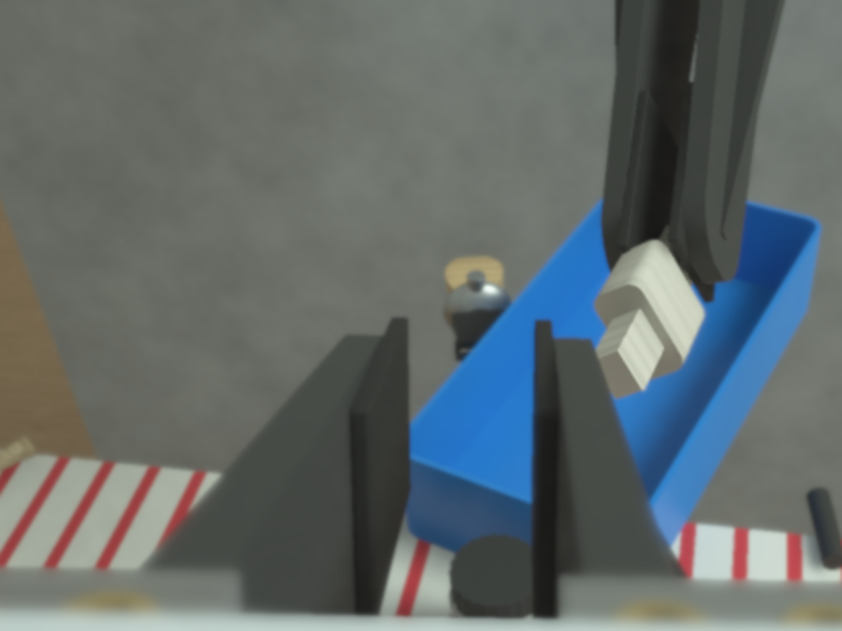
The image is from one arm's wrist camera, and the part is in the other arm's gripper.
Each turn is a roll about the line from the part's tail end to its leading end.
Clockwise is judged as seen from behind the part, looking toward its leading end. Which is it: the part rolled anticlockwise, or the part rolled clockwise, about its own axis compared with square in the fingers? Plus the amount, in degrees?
Clockwise, 16 degrees
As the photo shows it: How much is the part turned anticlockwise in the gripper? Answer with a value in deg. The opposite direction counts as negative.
16
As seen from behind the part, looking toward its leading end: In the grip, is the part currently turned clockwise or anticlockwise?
Clockwise
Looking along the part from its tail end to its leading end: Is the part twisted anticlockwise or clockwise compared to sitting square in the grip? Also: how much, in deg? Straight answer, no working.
Clockwise, 16 degrees
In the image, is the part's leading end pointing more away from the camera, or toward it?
Toward
